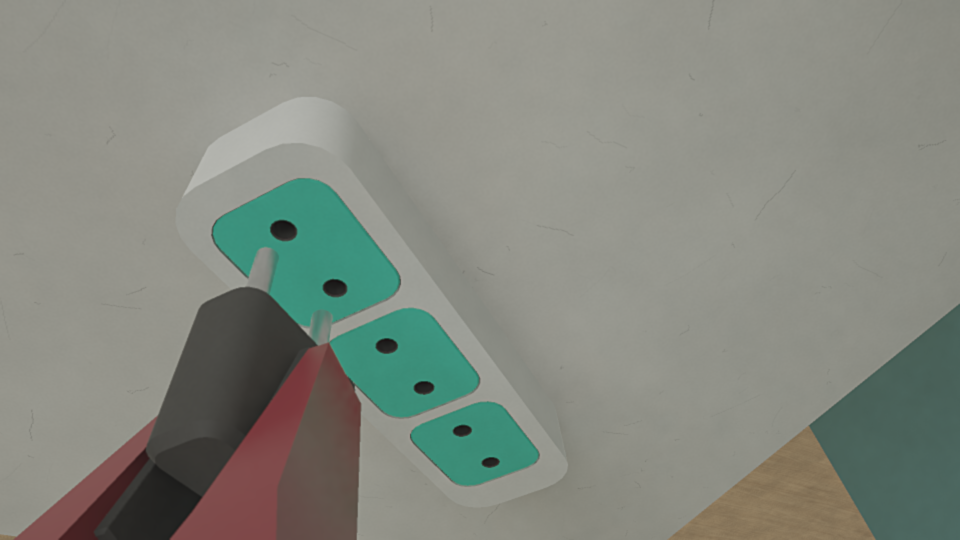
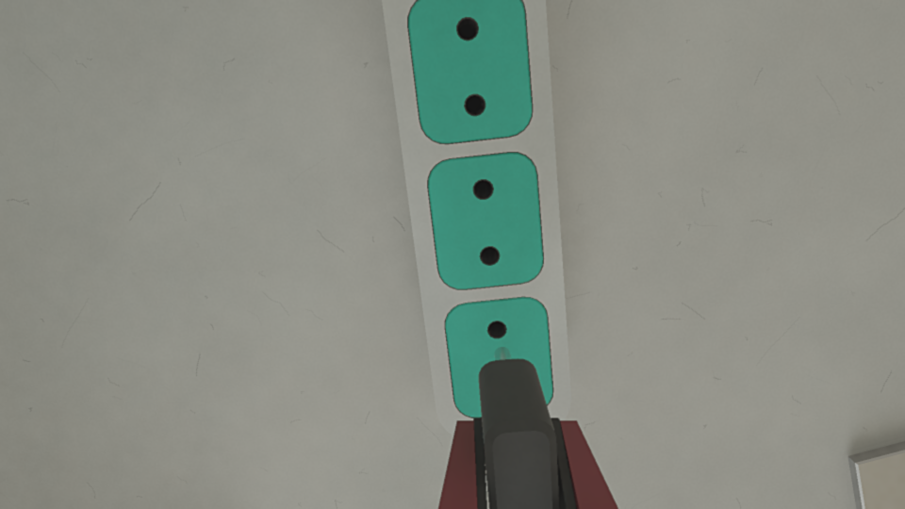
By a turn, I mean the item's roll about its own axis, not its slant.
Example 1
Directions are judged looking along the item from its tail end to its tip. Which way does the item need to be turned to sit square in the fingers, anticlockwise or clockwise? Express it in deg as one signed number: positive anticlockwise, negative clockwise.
-5
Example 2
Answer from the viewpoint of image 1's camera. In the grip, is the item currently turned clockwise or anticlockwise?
anticlockwise
